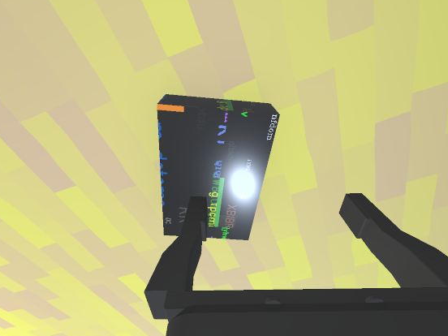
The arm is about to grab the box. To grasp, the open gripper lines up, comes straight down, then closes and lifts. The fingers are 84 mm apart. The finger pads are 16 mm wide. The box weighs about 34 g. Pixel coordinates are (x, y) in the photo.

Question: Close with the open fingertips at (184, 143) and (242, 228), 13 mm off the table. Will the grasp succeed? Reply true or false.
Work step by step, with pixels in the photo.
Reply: Way in: a finger hits the box at (248, 236).
Answer: false
